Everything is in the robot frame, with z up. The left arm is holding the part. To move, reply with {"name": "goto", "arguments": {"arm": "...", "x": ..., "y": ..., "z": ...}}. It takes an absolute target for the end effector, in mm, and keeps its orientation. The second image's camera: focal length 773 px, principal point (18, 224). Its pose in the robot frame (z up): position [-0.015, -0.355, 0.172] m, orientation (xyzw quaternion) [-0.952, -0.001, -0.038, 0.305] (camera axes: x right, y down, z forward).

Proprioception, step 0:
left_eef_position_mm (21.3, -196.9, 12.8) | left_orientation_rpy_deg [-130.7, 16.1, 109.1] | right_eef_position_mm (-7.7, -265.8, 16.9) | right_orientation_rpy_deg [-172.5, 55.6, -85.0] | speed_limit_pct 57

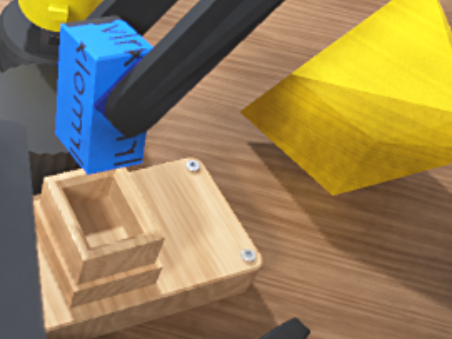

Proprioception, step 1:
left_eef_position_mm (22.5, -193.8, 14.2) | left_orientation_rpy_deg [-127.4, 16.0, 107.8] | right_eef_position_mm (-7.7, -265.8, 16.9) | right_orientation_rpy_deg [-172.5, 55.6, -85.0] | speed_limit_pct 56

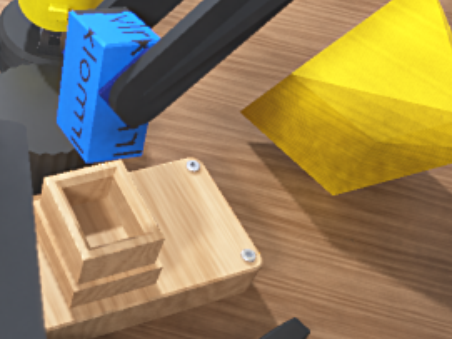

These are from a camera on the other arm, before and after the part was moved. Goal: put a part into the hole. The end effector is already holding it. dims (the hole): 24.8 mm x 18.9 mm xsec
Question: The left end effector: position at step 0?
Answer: (21.3, -196.9, 12.8)

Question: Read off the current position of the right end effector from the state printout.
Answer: (-7.7, -265.8, 16.9)

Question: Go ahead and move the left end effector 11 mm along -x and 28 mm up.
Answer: {"name": "goto", "arguments": {"arm": "left", "x": 11.5, "y": -193.8, "z": 42.2}}
